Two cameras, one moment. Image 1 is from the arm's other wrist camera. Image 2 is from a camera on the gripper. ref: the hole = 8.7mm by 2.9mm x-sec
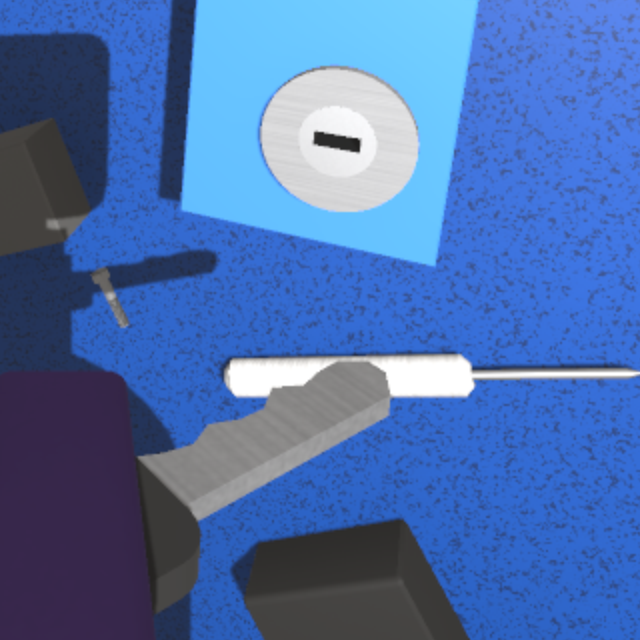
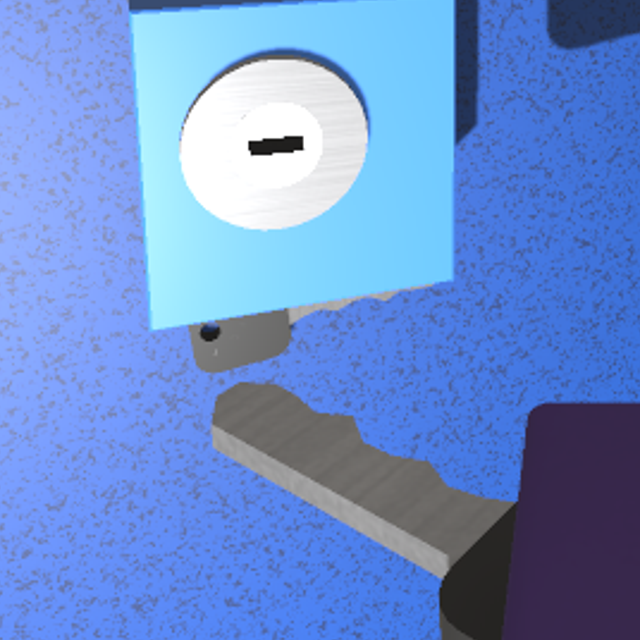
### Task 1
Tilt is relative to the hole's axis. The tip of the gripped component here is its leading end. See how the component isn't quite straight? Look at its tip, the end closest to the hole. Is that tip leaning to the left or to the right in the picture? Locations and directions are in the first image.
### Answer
Right
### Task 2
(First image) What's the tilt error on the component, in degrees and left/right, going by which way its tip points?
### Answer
34° right
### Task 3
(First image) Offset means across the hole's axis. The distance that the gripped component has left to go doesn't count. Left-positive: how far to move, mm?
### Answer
12.3 mm
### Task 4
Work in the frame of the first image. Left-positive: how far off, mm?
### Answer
-12.3 mm
